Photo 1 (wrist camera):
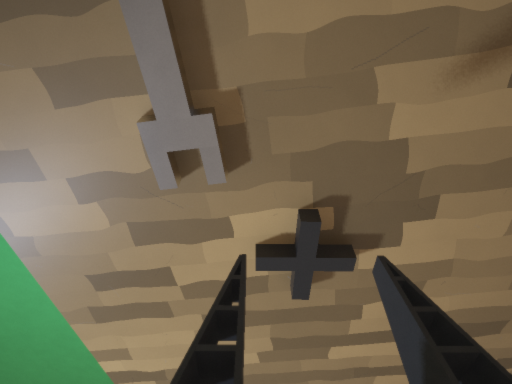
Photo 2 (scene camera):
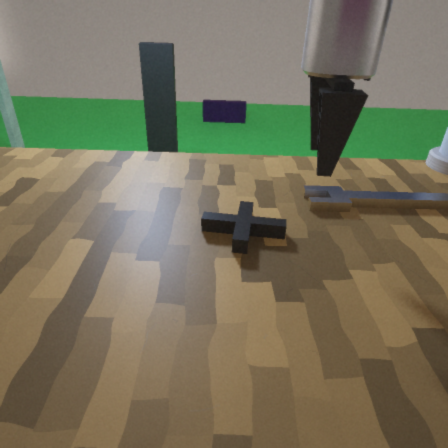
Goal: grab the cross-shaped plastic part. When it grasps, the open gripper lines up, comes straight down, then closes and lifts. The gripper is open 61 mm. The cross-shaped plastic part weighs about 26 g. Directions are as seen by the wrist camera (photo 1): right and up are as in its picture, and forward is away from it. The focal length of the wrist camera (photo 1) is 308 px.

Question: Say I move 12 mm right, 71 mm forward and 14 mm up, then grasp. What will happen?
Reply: It's held firmly, and lifts cleanly.

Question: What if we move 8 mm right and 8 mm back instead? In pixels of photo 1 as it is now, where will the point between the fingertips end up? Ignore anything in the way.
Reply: [331, 267]

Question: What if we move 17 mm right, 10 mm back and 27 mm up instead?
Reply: [353, 206]

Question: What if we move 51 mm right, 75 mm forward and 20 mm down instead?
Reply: [363, 267]

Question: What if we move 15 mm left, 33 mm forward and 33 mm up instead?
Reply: [274, 194]

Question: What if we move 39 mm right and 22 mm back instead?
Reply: [416, 275]

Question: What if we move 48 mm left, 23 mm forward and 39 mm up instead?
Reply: [215, 182]

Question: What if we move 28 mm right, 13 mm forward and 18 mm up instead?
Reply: [360, 222]

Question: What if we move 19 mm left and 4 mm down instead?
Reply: [271, 271]
